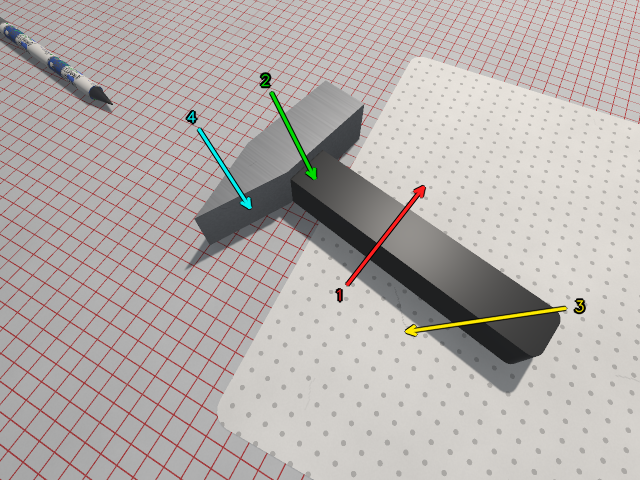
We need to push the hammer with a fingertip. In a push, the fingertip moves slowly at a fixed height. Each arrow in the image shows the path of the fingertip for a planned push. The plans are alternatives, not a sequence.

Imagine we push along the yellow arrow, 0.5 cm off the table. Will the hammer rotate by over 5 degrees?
Yes.

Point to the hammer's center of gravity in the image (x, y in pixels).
(300, 161)

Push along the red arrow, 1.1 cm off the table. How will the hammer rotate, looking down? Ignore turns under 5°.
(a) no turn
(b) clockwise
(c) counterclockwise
c

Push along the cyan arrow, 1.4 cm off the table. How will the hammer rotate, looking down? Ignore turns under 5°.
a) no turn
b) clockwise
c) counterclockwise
c
